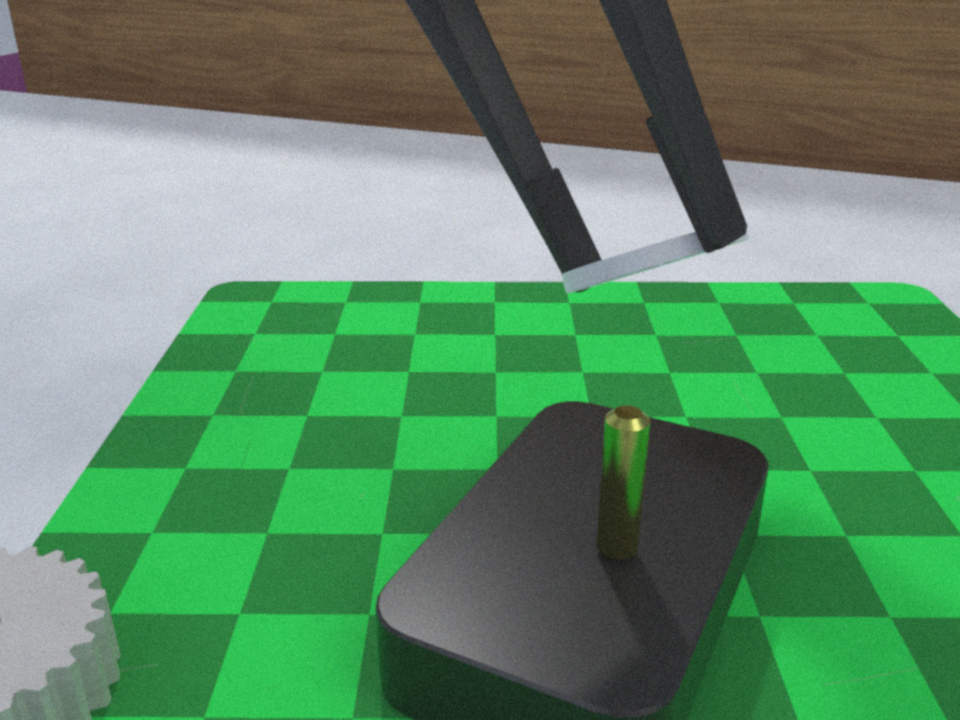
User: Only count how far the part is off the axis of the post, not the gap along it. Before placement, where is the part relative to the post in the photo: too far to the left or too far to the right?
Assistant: It's too far to the right.
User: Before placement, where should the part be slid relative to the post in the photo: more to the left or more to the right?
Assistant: It should be slid more to the left.
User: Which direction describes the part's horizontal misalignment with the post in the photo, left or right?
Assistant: Right
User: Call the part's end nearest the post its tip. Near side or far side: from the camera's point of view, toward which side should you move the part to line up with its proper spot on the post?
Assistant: Near side
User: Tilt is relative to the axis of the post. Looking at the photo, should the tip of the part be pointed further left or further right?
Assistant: It should be pointed further left.
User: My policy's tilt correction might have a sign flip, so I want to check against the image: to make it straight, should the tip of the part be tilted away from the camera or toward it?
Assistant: The tip should be tilted away from the camera.
